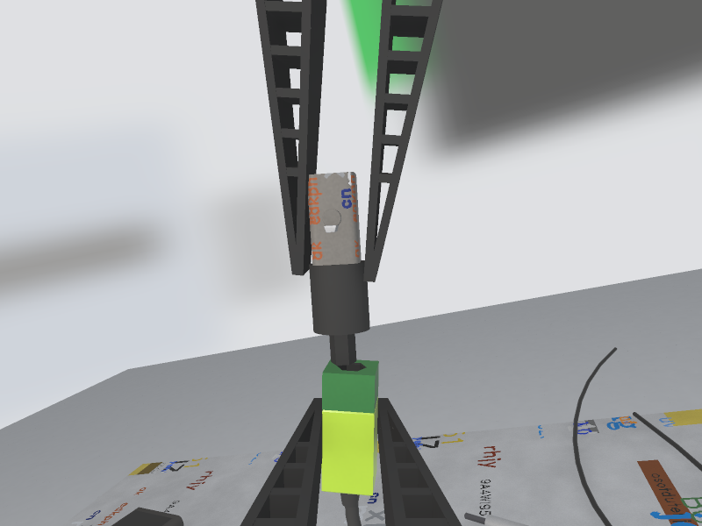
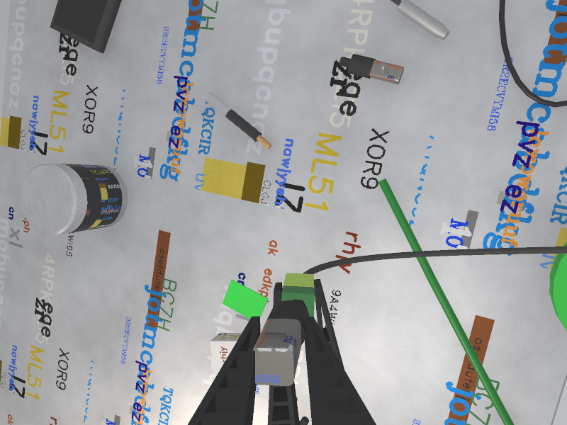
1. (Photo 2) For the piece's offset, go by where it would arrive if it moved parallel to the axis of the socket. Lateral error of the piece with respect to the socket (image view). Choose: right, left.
Left
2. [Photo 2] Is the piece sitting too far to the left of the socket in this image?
Yes
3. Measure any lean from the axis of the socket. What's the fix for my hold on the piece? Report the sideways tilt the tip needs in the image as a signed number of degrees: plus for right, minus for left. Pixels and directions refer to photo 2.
-4°
